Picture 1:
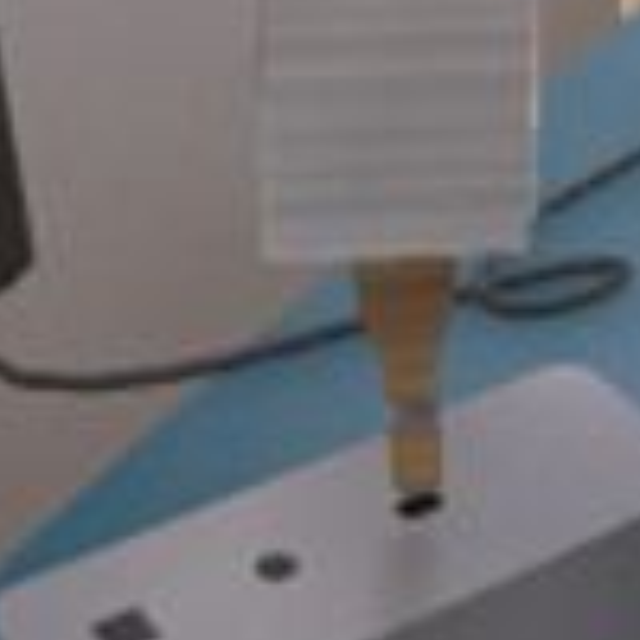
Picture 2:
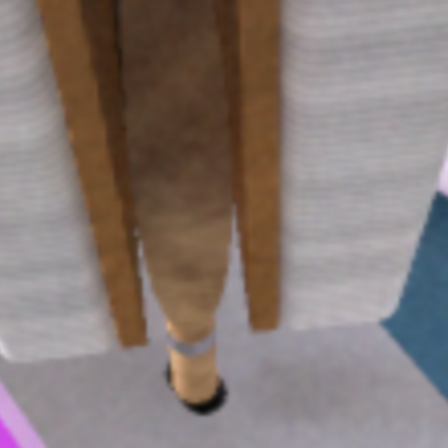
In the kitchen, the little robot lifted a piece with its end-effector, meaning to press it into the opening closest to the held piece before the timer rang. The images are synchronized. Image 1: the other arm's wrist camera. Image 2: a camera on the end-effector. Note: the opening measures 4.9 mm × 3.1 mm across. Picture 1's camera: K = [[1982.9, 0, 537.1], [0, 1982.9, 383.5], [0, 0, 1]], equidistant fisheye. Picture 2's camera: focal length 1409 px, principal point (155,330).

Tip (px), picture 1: (417,484)
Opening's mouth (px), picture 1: (419,505)
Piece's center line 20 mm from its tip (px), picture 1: (405,302)
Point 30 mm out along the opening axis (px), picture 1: (414,222)
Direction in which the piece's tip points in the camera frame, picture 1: [0.01, 0.79, 0.61]
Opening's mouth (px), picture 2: (196,383)
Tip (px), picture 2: (194,370)
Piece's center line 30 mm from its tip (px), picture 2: (174,129)
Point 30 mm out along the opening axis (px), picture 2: (164,137)
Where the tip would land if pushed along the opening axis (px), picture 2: (196,384)
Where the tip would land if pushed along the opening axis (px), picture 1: (417,505)
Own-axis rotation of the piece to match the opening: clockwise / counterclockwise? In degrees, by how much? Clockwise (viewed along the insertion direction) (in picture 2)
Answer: Counterclockwise, 29°
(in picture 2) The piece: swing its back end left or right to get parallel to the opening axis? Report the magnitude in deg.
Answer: Left, 1°
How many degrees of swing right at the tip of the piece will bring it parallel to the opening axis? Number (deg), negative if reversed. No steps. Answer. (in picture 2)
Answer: 1
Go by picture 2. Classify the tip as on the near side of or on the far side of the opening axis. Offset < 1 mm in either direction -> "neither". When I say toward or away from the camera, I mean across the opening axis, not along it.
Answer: neither
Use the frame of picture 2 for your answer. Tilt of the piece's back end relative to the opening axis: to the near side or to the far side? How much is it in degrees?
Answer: Near side, 2°
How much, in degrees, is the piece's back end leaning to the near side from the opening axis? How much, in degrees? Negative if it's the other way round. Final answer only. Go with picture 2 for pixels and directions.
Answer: 2
